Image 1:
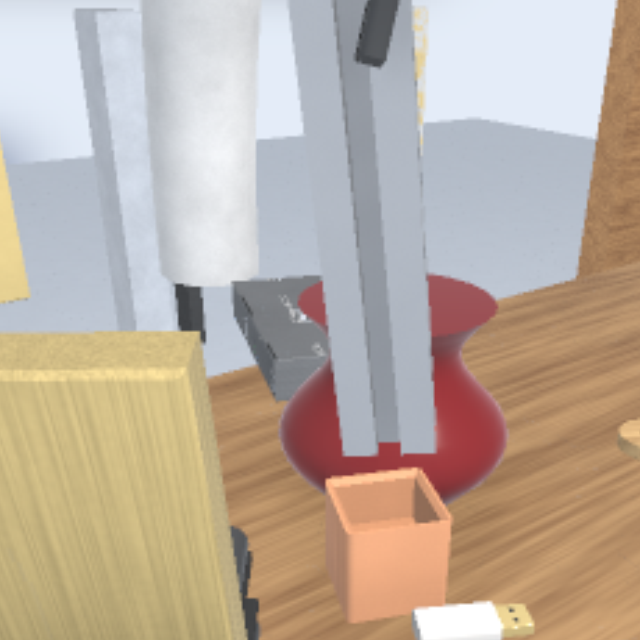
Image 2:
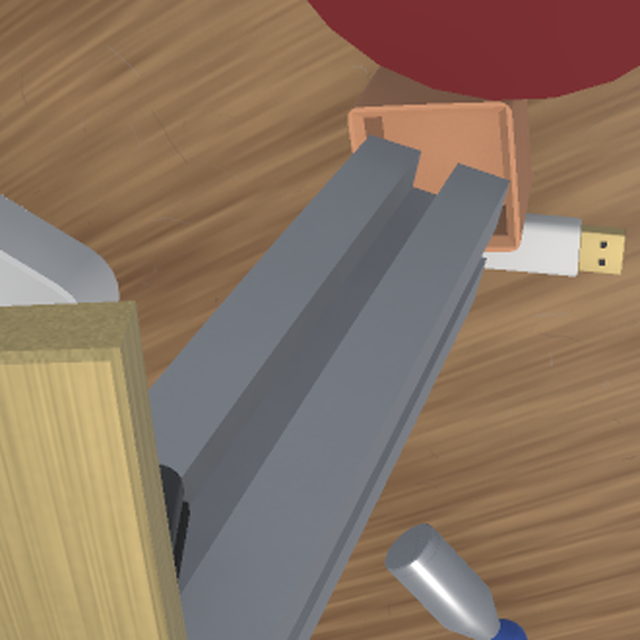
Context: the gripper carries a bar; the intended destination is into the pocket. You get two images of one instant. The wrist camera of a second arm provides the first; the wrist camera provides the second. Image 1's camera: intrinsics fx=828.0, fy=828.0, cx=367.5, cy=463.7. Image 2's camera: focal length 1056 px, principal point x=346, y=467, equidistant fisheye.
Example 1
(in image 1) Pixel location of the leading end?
x=391, y=432
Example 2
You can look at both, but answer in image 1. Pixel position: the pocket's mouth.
x=386, y=499
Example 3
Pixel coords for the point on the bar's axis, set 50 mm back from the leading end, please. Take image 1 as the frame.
x=378, y=292
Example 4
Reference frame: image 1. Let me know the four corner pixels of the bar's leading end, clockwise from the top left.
x=351, y=414, x=434, y=410, x=435, y=452, x=343, y=456
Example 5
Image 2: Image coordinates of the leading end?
x=423, y=219
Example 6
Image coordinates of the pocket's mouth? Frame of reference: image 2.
x=435, y=180
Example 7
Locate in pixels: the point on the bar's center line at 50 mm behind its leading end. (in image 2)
x=345, y=340
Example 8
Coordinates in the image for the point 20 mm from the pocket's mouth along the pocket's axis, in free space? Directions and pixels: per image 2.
x=421, y=216
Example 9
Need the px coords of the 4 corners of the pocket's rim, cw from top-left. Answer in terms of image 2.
x=361, y=120, x=497, y=115, x=507, y=239, x=378, y=241
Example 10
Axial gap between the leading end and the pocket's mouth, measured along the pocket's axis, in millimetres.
26 mm
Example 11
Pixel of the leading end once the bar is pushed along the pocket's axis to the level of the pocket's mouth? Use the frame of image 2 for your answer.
x=441, y=172
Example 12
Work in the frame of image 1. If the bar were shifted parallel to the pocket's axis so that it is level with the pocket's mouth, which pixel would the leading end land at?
x=388, y=495
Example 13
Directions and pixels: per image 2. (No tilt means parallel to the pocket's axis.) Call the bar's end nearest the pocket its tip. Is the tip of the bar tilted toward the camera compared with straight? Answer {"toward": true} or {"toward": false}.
{"toward": true}
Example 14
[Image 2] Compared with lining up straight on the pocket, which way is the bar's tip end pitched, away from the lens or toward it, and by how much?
Toward the lens, 2°
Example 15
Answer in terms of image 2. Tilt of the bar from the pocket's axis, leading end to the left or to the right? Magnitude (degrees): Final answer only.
Right, 6°
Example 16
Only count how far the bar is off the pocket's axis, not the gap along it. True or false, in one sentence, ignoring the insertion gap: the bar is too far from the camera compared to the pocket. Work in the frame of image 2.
False, it is not too far from the camera.
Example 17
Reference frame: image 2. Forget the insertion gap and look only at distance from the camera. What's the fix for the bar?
Move it away from the camera.
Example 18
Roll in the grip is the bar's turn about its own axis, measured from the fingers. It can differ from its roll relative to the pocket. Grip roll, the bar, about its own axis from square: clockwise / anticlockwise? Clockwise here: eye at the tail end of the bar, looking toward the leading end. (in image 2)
Clockwise
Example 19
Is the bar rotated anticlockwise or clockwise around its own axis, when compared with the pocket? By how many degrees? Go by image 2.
Clockwise, 19°
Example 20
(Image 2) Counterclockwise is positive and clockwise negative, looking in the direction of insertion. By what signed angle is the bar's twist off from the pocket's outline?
-19°
